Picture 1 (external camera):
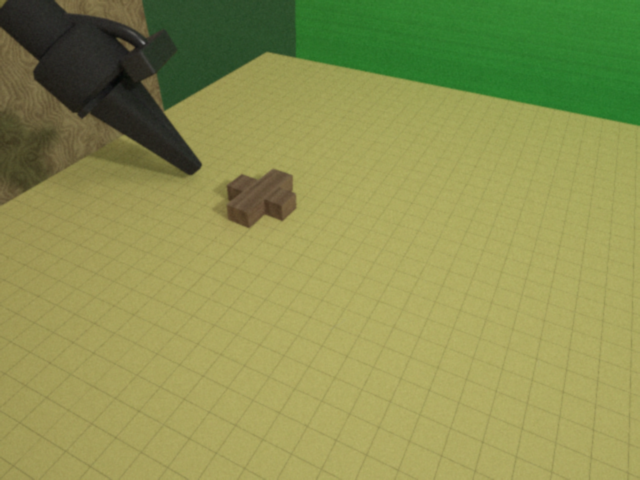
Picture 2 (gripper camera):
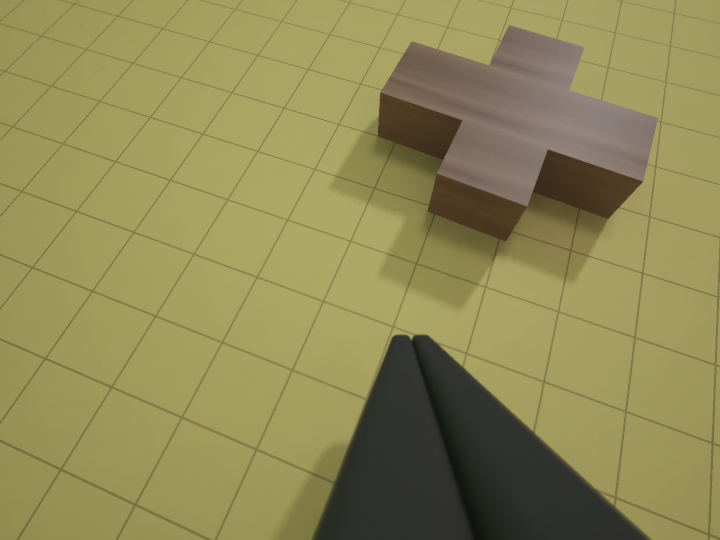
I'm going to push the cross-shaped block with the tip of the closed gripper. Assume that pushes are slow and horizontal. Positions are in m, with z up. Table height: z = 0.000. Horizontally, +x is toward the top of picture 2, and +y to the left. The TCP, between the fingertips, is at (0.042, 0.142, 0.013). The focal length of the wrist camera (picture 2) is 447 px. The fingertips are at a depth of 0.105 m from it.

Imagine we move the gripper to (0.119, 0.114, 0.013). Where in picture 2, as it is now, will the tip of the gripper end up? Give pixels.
(489, 119)

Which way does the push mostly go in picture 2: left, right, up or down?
up

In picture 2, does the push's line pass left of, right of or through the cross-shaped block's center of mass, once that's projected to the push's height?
Left of it

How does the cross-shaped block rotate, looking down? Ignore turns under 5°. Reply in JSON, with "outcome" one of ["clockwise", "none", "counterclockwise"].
{"outcome": "clockwise"}
